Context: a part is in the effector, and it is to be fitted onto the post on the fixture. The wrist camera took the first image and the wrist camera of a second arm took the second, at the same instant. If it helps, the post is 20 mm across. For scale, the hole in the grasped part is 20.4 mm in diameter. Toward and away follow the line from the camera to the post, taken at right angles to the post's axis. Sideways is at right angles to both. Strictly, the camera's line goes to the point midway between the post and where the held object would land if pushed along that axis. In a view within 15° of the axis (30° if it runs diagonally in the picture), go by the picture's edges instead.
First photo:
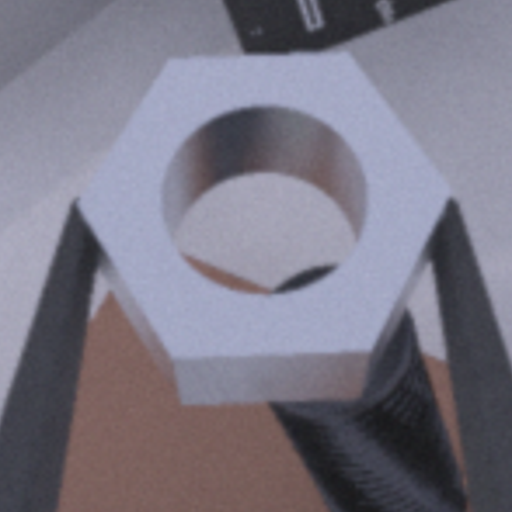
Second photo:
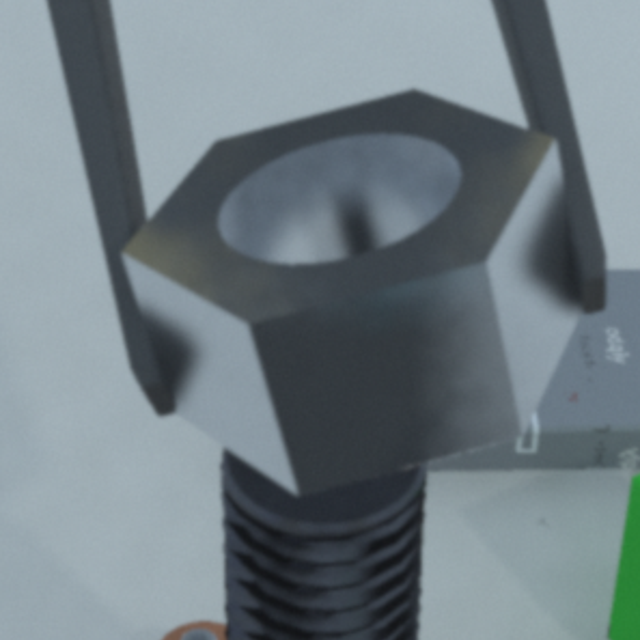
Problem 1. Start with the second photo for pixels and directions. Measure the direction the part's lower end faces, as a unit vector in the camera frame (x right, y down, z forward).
[0.21, 0.83, 0.52]
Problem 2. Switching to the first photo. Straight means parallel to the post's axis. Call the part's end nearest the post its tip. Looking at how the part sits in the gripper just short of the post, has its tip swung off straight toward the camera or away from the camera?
Its tip has swung 12° away from the camera.
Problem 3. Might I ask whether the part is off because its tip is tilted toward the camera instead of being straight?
No
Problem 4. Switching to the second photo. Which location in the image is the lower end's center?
[380, 361]
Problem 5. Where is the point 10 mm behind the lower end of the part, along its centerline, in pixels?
[356, 266]
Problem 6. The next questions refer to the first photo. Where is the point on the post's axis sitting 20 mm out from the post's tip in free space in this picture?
[293, 256]
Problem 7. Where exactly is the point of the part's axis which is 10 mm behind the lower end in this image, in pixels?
[264, 223]
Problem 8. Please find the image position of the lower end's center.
[264, 257]
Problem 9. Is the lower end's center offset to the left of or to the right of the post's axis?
Left
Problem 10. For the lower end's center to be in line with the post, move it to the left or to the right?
Right
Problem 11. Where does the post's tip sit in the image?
[328, 336]
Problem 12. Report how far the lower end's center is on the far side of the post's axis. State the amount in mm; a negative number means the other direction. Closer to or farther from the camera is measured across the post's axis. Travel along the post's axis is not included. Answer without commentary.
+4.9
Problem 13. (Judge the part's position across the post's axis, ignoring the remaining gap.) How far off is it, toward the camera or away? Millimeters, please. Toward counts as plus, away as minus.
-4.9 mm
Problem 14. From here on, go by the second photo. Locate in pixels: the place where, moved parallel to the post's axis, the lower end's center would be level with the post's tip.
[376, 476]
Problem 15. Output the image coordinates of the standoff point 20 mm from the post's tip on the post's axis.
[326, 285]
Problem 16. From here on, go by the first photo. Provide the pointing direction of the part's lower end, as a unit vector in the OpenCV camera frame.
[0.00, 0.48, 0.88]
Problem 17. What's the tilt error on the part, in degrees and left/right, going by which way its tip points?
9° left
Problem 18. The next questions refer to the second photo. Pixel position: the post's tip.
[324, 454]
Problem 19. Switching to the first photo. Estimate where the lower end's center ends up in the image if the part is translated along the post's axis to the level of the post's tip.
[290, 312]
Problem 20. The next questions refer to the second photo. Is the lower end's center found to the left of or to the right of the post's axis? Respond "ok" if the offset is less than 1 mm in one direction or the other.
Right
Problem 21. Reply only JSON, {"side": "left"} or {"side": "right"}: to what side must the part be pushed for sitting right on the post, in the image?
{"side": "left"}
